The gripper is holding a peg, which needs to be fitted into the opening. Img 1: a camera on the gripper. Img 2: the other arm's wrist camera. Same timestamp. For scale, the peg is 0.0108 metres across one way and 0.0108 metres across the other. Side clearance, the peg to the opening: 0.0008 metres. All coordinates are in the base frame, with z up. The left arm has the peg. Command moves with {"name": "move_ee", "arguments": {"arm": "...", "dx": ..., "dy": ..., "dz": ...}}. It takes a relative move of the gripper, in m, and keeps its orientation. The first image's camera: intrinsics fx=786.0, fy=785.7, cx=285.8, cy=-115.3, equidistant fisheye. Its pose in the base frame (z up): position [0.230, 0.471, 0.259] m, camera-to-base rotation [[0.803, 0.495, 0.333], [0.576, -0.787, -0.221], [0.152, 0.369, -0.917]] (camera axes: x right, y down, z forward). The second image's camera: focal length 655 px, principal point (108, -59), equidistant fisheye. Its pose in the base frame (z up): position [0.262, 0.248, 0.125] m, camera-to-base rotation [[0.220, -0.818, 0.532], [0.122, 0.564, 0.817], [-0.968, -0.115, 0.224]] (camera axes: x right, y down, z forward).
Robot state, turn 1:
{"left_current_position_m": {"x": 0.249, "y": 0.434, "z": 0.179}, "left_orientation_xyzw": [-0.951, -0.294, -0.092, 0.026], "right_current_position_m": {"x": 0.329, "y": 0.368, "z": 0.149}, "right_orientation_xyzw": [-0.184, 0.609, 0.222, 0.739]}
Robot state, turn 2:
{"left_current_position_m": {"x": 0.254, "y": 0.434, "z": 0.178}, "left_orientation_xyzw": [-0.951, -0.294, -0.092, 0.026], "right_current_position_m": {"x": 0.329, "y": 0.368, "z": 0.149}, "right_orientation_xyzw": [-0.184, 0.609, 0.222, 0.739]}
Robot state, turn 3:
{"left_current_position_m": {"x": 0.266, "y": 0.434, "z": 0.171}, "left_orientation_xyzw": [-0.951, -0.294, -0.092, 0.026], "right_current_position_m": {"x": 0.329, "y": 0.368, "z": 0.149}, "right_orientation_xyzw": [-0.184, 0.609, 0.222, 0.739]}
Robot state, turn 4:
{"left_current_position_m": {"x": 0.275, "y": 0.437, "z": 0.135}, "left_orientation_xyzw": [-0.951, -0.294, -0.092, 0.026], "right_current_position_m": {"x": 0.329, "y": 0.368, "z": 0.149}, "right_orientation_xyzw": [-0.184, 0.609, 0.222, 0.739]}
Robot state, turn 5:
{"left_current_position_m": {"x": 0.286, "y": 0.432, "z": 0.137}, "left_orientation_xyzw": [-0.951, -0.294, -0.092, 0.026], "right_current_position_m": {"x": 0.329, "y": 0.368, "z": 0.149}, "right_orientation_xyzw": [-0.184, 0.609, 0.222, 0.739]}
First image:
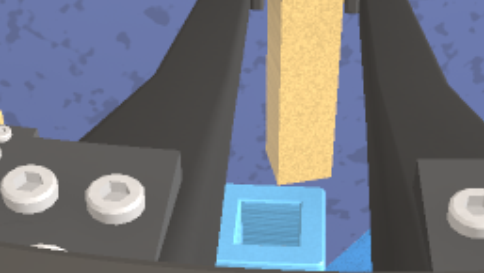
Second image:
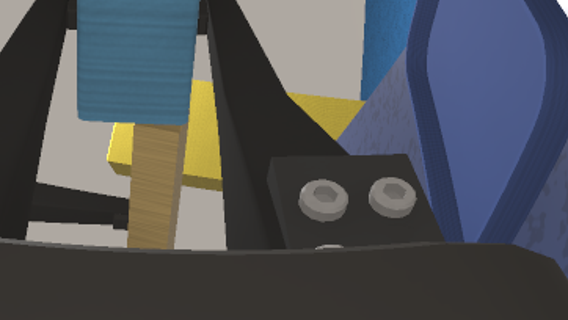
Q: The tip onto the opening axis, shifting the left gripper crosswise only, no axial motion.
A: {"name": "move_ee", "arguments": {"arm": "left", "dx": -0.006, "dy": -0.004, "dz": 0.006}}
